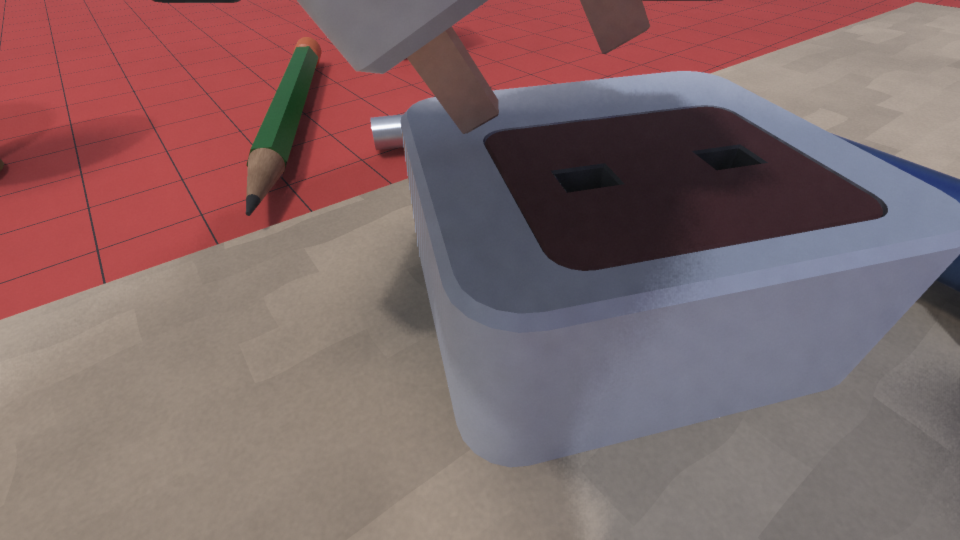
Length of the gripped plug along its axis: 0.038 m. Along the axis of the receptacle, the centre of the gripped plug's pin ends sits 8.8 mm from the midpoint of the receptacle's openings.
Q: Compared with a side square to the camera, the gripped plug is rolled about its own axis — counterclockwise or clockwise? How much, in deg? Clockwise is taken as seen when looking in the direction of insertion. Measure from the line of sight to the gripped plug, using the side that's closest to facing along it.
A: 7° clockwise
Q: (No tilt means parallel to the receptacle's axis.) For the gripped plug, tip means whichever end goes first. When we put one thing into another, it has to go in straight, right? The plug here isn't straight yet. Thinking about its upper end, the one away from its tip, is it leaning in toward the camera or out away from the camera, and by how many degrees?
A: In toward the camera, 15 degrees.
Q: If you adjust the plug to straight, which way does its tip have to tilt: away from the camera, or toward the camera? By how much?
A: Toward the camera, 15 degrees
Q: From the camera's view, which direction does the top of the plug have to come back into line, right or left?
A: Right
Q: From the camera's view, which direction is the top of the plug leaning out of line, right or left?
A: Left
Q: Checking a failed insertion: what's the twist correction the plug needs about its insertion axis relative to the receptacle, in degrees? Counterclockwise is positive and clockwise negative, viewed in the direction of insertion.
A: 16°
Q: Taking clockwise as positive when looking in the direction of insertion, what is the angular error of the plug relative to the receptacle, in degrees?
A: 16°
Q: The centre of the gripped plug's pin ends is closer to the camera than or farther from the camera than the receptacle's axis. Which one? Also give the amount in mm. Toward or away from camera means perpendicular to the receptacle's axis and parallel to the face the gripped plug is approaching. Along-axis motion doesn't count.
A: 4.2 mm farther
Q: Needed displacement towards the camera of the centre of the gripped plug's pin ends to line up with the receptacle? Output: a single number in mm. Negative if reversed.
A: 4.2
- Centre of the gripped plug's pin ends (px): (548, 81)
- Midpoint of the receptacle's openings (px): (659, 166)
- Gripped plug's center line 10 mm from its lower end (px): (513, 16)
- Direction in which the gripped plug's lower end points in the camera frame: [0.54, 0.57, 0.62]
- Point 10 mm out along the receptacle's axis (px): (680, 94)
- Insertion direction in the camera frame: [0.02, 0.74, 0.67]
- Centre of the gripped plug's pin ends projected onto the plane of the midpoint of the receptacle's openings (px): (543, 140)
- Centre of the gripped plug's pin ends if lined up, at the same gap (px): (677, 103)
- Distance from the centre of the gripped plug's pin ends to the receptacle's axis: 17.7 mm
